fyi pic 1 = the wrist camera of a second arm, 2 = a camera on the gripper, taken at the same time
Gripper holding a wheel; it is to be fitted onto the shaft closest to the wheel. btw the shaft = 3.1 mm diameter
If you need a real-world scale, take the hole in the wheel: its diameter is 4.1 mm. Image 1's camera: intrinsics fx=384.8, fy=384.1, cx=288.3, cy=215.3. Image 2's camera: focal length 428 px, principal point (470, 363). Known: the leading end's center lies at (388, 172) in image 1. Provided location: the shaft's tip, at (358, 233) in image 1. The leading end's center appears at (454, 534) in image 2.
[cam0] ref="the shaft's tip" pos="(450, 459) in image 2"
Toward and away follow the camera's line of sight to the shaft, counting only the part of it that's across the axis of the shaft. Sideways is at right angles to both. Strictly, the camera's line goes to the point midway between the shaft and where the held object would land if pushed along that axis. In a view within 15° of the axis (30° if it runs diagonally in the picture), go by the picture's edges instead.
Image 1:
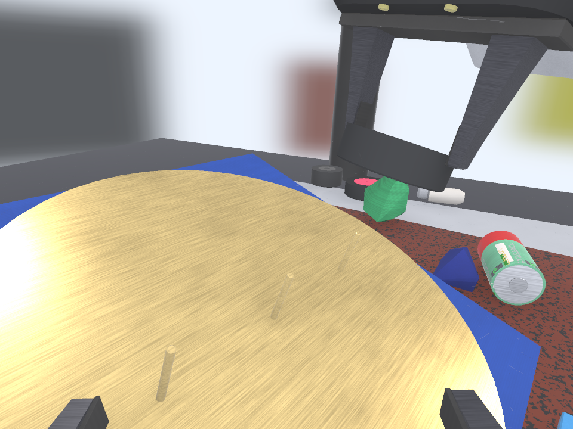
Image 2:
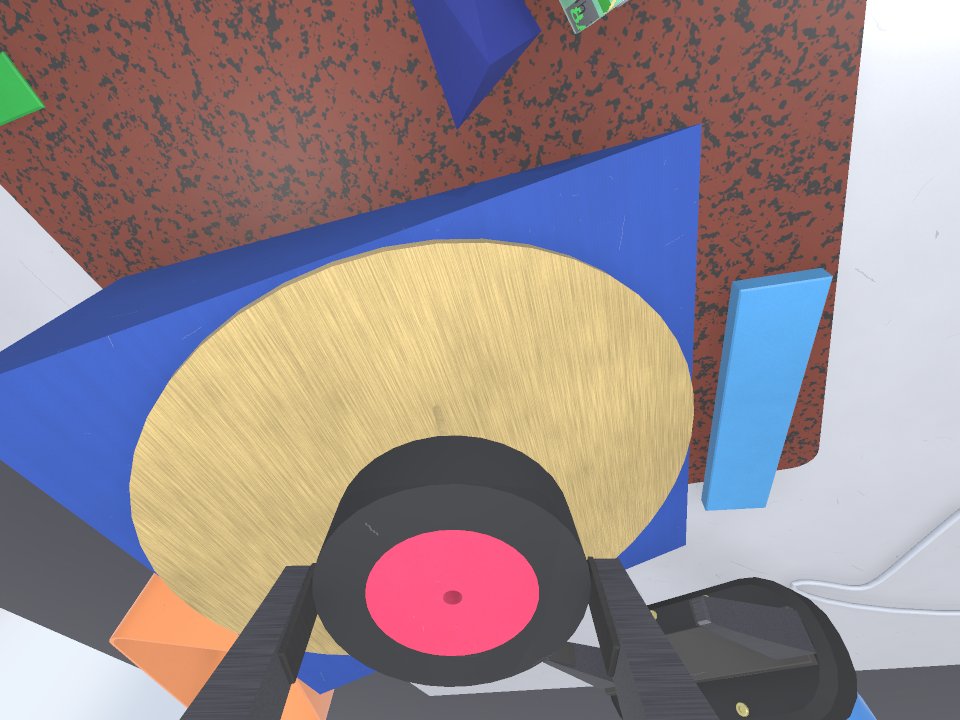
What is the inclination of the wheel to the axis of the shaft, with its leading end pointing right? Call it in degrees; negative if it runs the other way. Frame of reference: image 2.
11

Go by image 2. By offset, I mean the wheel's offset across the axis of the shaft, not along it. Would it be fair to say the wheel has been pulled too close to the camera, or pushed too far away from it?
pulled

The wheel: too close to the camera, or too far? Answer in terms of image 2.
Too close

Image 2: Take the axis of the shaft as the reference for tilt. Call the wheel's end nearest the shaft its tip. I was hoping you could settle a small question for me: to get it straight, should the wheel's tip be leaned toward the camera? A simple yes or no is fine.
Yes

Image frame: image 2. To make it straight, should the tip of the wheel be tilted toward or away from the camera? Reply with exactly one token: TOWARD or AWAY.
TOWARD
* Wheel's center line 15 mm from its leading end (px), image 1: (399, 145)
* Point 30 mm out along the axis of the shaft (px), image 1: (381, 186)
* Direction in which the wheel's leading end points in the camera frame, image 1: [-0.31, 0.92, 0.26]
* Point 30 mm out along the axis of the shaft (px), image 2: (473, 537)
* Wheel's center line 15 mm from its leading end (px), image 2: (452, 586)
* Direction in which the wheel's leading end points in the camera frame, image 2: [-0.02, -0.37, 0.93]
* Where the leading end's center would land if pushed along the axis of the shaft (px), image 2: (431, 441)
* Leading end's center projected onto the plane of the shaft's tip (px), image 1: (362, 224)
